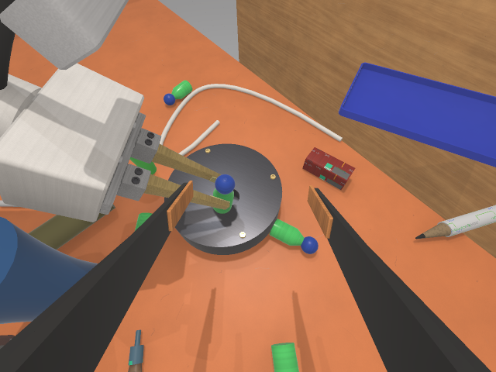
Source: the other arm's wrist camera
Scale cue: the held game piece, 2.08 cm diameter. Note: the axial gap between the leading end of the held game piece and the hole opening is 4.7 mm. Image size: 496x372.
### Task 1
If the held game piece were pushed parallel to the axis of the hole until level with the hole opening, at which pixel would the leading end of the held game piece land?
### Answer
[222, 206]
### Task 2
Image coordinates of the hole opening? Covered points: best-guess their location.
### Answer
[230, 196]
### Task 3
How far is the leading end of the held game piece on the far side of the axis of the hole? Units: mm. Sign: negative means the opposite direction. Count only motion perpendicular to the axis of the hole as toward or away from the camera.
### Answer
-10.3
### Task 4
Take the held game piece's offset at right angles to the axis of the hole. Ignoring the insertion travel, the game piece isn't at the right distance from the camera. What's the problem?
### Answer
It's too close to the camera.
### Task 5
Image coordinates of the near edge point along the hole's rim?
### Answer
[232, 205]
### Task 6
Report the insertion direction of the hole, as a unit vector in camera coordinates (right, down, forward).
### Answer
[0.02, 0.52, 0.86]
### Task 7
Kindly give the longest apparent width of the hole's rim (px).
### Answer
19 px
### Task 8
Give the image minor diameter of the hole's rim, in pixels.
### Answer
16 px
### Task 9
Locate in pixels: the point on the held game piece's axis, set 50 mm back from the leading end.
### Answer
[225, 180]
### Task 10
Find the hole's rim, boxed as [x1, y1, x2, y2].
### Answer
[221, 188, 239, 205]
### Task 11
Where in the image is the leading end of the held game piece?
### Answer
[222, 204]
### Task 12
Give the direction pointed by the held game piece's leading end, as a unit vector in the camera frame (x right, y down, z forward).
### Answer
[-0.15, 0.52, 0.84]
